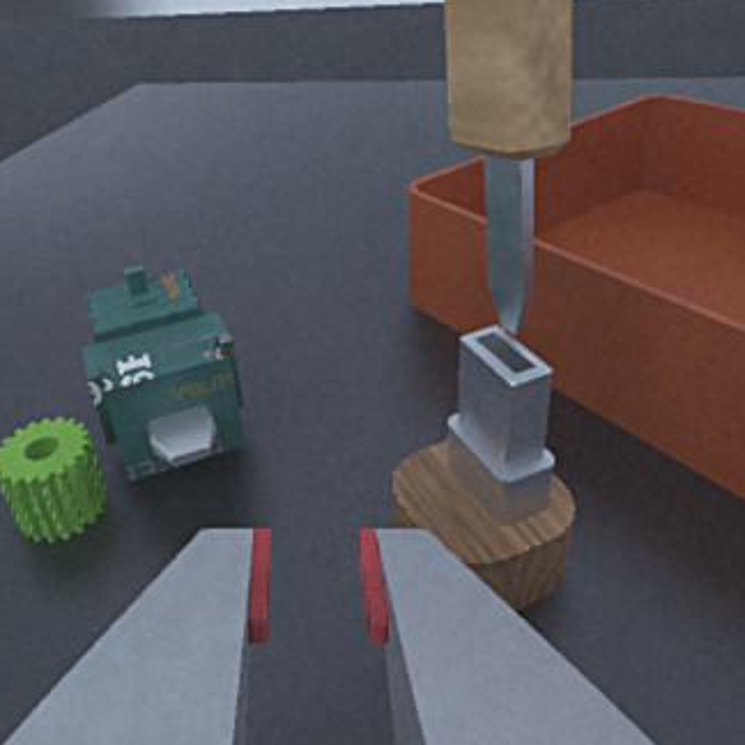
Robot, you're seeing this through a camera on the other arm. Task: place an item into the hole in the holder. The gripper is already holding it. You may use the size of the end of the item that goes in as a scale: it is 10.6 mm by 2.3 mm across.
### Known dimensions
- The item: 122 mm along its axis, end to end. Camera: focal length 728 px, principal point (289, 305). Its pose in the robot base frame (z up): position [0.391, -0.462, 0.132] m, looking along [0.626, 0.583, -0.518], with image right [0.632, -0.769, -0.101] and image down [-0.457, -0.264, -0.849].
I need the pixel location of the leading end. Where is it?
(510, 329)

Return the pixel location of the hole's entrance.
(504, 352)

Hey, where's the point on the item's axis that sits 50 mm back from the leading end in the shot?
(505, 53)

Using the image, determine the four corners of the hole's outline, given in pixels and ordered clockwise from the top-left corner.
(474, 338), (494, 331), (536, 366), (515, 374)

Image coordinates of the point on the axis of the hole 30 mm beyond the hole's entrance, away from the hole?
(514, 201)

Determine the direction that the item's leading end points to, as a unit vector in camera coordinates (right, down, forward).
[0.13, 0.92, 0.37]

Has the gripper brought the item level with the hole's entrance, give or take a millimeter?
yes

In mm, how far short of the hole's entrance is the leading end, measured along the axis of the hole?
1 mm

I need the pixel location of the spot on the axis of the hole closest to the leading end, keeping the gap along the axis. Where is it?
(504, 347)

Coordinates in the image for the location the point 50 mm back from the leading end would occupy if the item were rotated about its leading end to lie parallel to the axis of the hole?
(529, 59)

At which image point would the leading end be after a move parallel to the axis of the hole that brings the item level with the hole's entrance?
(510, 334)

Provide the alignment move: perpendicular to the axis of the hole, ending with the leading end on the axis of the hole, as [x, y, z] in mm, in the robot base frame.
[-5.9, -1.6, 0.0]

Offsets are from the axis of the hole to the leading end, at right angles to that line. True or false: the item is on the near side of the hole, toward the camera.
False

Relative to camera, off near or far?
Far

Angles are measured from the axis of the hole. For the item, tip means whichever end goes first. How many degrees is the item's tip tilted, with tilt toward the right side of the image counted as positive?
4°

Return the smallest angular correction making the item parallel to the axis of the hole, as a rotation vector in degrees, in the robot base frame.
[7, -6, 0]

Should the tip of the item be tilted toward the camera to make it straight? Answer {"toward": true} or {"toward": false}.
{"toward": false}

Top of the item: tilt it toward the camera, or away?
Toward

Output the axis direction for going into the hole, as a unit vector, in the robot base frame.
[0.00, 0.00, -1.00]

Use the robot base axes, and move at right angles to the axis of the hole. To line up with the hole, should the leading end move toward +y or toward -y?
-y
